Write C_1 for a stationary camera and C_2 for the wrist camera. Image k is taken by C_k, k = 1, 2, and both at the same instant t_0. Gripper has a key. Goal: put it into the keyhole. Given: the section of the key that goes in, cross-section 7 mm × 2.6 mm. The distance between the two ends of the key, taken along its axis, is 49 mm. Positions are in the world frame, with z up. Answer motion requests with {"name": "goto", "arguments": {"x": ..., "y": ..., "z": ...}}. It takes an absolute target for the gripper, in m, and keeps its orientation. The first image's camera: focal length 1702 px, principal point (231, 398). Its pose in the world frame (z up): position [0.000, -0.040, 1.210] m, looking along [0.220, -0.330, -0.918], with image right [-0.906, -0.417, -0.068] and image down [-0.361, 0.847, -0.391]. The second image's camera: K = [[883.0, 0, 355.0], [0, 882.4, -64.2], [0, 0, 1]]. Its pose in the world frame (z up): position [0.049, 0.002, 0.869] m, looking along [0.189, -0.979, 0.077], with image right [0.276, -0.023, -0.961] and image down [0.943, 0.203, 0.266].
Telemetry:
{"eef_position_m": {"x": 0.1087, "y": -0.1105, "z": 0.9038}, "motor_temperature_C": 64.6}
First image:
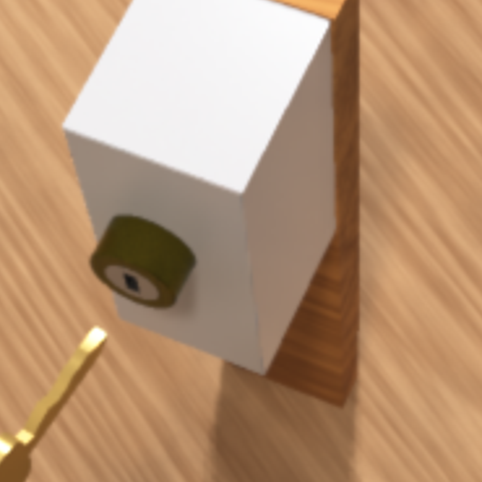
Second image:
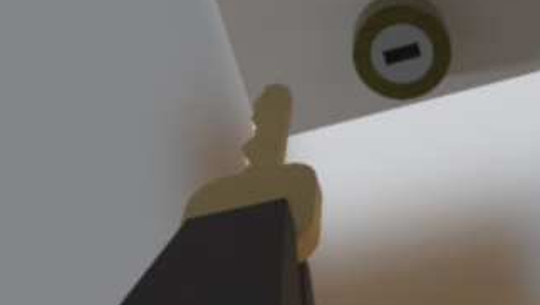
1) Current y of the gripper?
-0.1105
